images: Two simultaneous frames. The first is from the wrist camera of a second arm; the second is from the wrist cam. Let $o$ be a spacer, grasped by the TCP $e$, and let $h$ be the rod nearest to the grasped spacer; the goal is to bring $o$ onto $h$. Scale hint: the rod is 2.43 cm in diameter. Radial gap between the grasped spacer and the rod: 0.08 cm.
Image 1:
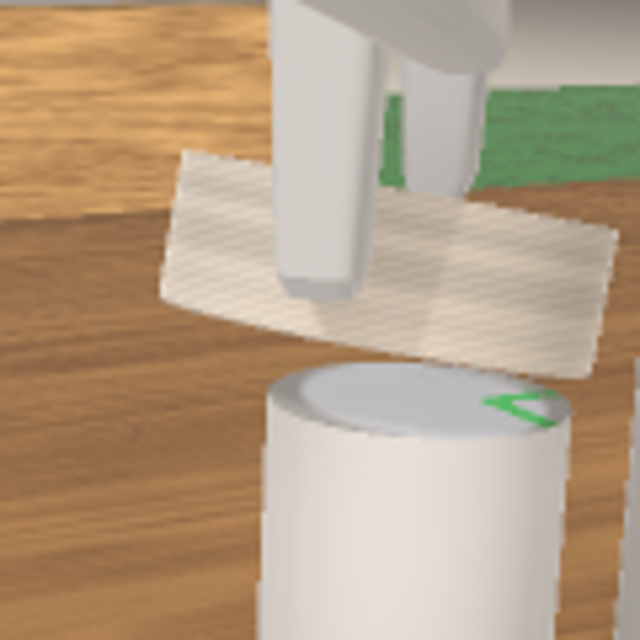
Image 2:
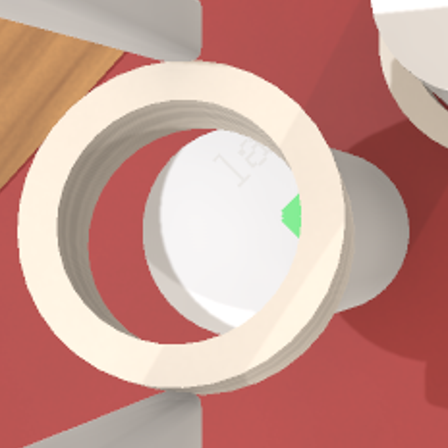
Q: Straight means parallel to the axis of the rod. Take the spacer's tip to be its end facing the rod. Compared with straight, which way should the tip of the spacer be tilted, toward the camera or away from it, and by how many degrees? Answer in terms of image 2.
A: Toward the camera, 5°

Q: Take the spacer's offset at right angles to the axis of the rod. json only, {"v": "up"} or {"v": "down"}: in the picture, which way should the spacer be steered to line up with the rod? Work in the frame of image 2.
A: {"v": "up"}

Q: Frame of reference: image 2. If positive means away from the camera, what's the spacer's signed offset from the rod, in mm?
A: +4 mm

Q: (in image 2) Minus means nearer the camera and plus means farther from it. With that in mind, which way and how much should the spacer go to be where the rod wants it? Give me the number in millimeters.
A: -4 mm

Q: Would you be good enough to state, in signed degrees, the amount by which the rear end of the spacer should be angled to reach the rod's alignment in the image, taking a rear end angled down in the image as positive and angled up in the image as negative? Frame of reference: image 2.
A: +11°

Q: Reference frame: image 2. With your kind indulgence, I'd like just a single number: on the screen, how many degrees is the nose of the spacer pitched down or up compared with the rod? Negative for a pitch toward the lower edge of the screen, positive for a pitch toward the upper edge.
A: -11°
